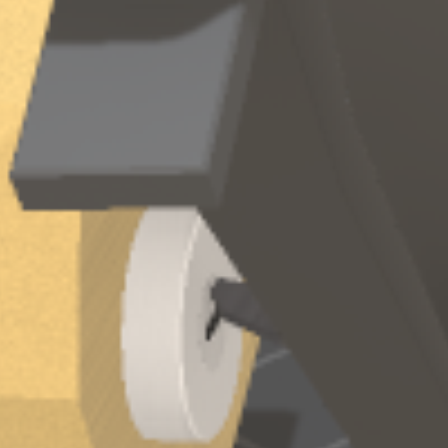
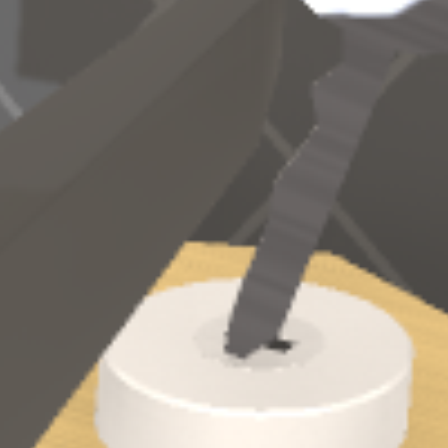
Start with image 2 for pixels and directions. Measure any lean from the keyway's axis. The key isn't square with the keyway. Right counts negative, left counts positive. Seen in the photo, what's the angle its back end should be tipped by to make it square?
18°
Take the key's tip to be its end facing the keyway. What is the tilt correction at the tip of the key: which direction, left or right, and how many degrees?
Right, 18°
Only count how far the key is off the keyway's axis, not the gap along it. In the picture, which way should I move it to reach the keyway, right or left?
right
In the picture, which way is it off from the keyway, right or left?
left
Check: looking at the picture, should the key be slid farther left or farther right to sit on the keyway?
Farther right
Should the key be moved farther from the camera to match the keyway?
Yes
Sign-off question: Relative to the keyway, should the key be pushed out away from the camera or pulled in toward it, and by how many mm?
Out away from the camera, 4.4 mm
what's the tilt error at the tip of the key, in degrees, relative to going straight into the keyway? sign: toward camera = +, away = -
+11°
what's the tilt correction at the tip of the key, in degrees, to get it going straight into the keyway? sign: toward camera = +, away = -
-11°
